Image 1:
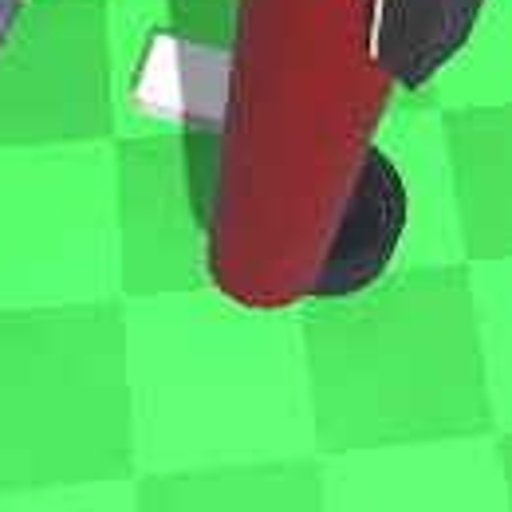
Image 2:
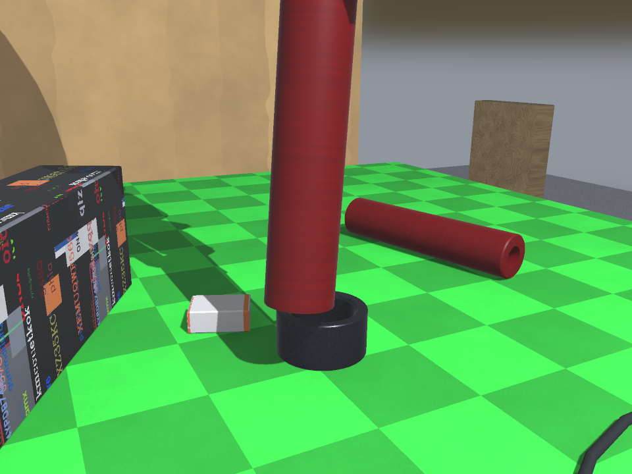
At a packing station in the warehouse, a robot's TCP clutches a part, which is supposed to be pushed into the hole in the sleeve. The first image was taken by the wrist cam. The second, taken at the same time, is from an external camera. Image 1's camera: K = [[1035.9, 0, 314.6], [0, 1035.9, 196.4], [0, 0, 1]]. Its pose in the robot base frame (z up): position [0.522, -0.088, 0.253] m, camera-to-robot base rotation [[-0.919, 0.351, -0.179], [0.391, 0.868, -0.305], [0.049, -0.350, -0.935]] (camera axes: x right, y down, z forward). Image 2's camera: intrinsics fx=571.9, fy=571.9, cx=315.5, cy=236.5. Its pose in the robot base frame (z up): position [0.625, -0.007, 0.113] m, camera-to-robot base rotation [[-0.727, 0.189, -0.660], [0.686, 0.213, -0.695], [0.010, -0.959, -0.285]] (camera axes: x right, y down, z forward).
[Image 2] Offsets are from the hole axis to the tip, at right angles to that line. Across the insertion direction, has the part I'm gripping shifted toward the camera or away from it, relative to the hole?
It has shifted toward the camera.
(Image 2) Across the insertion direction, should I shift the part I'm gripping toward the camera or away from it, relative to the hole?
I should shift it away from the camera.
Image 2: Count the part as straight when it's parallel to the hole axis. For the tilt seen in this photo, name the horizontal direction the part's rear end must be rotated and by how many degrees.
Left, 3°
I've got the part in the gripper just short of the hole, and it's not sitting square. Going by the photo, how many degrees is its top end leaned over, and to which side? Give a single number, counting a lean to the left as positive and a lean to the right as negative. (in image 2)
-3°
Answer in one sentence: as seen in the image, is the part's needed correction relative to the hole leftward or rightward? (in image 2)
Its needed correction is rightward.
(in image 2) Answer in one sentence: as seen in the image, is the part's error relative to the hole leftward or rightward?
Its error is leftward.
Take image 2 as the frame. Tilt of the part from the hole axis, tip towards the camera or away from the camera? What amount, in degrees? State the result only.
6° towards
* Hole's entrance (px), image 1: (330, 202)
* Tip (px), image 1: (264, 255)
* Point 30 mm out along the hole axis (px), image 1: (339, 153)
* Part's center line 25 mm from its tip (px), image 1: (276, 210)
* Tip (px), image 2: (299, 302)
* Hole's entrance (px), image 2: (322, 306)
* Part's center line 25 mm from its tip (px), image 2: (303, 235)
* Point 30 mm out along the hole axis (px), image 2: (323, 236)
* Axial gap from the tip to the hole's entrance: 10.8 mm
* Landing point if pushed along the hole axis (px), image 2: (299, 329)
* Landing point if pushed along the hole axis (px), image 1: (264, 269)
